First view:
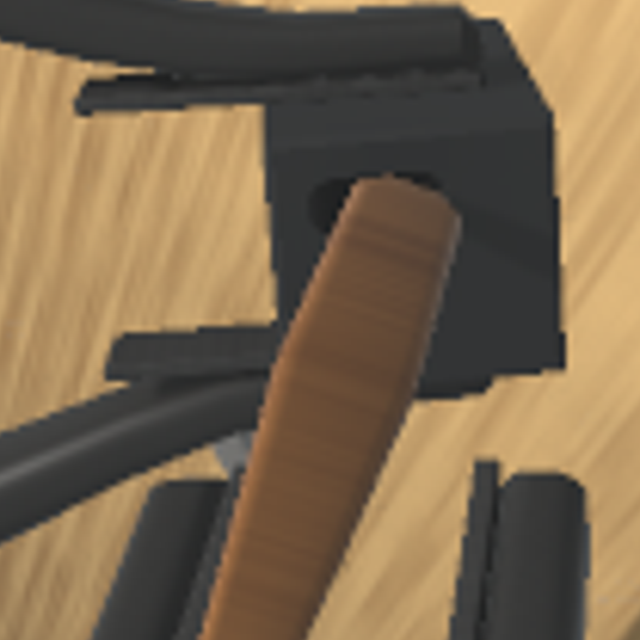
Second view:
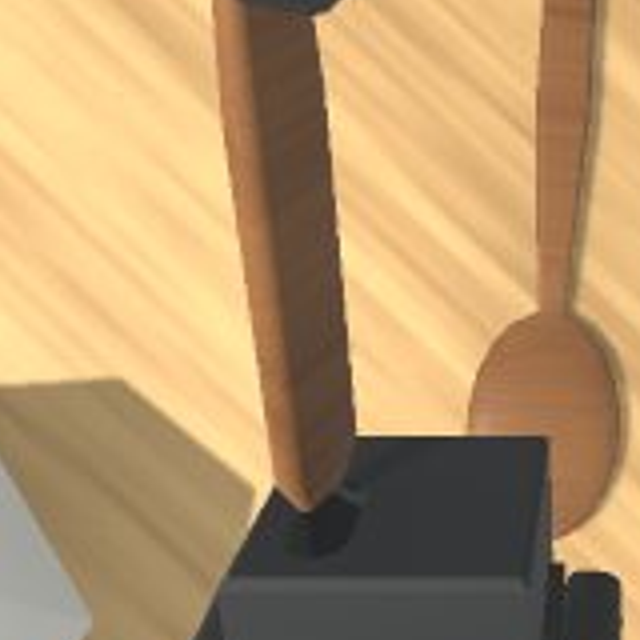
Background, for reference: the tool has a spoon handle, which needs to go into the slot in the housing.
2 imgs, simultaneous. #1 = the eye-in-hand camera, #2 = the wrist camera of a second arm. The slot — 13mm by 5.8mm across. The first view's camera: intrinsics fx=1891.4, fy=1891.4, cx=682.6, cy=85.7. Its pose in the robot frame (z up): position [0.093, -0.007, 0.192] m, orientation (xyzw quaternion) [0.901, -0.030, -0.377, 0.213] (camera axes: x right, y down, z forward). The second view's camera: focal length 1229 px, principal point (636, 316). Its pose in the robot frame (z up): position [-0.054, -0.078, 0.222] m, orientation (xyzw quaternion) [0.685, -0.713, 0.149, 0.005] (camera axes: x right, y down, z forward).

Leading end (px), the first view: (412, 193)
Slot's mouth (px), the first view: (377, 204)
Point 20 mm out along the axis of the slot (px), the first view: (392, 278)
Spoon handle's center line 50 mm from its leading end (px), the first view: (315, 465)
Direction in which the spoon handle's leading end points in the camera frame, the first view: [0.00, -0.31, 0.95]
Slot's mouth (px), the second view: (326, 518)
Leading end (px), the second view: (320, 489)
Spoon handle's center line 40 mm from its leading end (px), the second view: (273, 91)
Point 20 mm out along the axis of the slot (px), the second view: (304, 315)
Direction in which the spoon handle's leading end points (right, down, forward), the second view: [-0.06, 0.82, 0.56]
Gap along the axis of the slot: 1.2 mm
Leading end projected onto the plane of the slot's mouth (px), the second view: (322, 500)
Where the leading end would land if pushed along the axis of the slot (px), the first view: (411, 189)
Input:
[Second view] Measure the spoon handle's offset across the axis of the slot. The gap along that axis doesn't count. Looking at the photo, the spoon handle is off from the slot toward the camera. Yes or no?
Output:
No
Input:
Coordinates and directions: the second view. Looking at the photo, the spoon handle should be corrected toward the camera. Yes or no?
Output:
Yes
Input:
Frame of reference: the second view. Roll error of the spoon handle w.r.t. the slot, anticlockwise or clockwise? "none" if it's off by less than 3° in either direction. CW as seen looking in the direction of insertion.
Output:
Clockwise
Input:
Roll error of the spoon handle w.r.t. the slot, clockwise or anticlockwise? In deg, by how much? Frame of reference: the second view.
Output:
Clockwise, 22°
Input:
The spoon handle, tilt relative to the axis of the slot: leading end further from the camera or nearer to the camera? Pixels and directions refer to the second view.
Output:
Further
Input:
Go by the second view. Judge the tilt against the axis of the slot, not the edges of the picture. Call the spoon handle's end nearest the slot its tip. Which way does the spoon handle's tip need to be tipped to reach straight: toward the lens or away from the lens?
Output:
Toward the lens, by 13°.
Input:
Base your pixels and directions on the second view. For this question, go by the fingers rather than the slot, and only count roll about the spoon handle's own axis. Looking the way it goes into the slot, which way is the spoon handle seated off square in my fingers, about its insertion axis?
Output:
Clockwise
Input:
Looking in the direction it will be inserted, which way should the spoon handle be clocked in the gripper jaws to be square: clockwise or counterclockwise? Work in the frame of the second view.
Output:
Counterclockwise
